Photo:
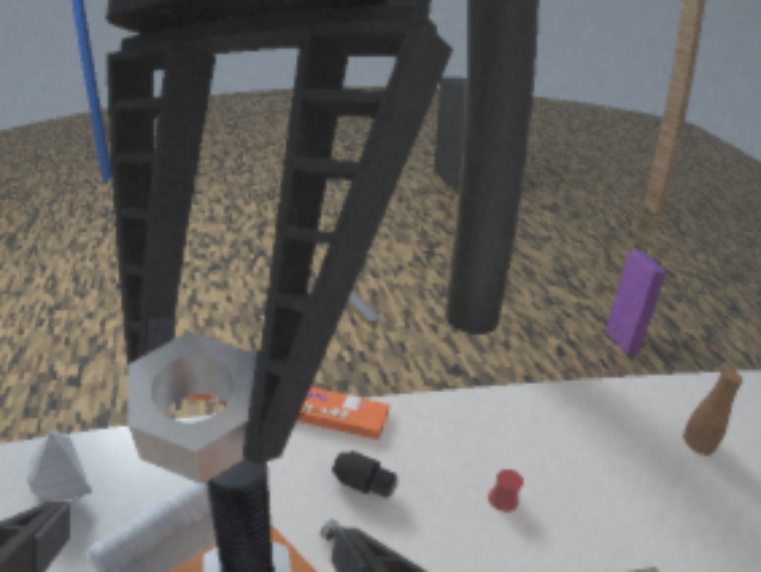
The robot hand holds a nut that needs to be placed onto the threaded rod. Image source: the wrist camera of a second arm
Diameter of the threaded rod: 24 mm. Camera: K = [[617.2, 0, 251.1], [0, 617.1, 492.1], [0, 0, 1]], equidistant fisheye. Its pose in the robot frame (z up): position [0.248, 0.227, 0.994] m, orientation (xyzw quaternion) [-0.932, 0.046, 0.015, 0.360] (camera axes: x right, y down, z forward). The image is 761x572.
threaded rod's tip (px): [235, 465]
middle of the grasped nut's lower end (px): [198, 424]
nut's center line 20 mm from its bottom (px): [192, 388]
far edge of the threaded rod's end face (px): [232, 444]
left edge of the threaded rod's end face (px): [205, 469]
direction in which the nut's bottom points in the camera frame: [0.02, 0.44, 0.90]
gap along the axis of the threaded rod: 27.4 mm
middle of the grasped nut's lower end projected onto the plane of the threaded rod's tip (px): [207, 481]

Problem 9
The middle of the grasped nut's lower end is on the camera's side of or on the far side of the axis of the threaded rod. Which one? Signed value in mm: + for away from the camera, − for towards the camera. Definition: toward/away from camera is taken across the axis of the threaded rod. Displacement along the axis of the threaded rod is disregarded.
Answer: -6.5

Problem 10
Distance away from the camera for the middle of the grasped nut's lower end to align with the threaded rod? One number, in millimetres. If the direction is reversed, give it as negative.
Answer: +6.5

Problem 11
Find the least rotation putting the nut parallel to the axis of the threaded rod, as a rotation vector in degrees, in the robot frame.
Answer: [-16, -1, 0]

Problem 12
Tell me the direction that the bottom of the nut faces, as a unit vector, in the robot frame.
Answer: [-0.02, 0.28, -0.96]

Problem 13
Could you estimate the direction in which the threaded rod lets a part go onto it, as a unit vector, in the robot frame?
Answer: [0.00, 0.00, -1.00]

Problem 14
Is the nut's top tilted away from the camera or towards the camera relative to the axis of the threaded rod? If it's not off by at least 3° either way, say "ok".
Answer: towards
